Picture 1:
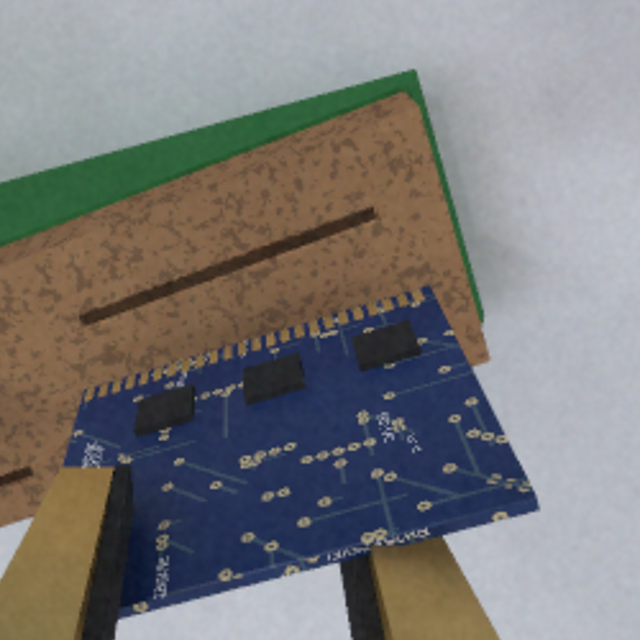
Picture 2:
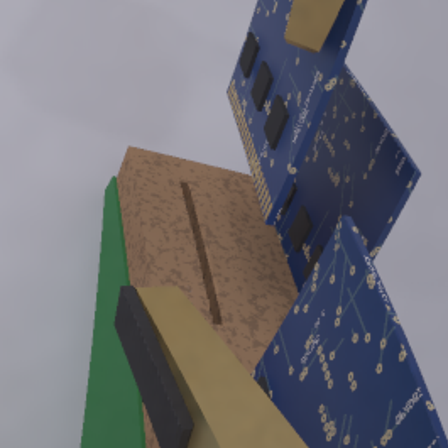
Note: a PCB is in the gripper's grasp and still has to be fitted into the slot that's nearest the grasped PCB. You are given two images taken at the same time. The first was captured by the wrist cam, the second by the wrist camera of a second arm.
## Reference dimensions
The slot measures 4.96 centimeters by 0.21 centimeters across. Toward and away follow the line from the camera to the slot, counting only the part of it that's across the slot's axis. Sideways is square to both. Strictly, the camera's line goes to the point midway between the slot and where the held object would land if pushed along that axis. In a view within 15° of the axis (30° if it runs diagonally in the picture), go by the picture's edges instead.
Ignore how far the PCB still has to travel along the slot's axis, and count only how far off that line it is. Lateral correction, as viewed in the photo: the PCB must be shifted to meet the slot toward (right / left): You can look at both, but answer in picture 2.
Left
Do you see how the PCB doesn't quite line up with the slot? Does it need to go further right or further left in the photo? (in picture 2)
It needs to go further left.
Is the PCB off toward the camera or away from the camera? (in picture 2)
away from the camera
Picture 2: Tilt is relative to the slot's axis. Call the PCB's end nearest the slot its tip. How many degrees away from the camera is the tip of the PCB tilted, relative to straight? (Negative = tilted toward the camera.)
3°
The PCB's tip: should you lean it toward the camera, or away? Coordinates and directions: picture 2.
toward
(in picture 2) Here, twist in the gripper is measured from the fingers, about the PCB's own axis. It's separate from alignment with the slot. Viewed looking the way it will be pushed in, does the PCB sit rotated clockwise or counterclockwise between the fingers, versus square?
counterclockwise
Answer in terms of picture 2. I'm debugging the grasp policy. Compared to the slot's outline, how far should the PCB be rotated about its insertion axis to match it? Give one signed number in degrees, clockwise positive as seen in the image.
-2°
